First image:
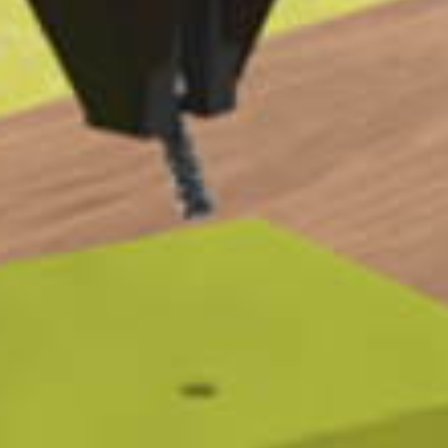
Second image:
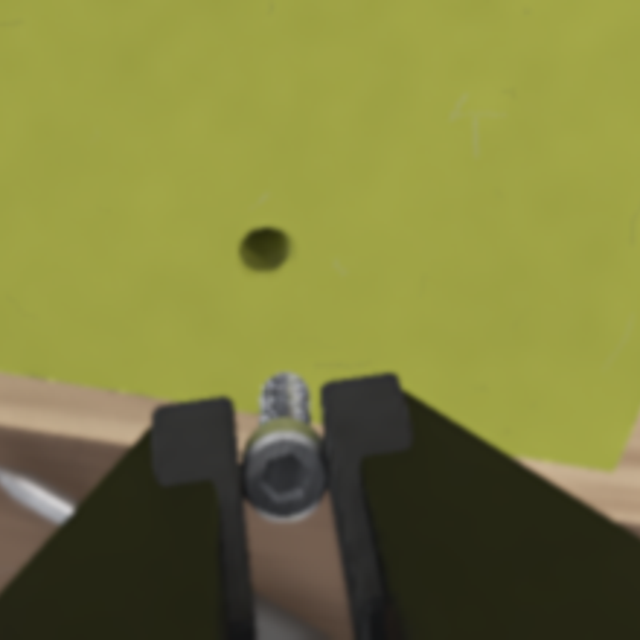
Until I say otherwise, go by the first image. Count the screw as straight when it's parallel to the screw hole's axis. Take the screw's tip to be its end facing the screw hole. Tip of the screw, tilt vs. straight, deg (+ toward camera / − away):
9°
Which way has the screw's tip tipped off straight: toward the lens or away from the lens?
Toward the lens, by 9°.
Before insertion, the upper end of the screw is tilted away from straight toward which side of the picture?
Left
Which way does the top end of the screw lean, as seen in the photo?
Left
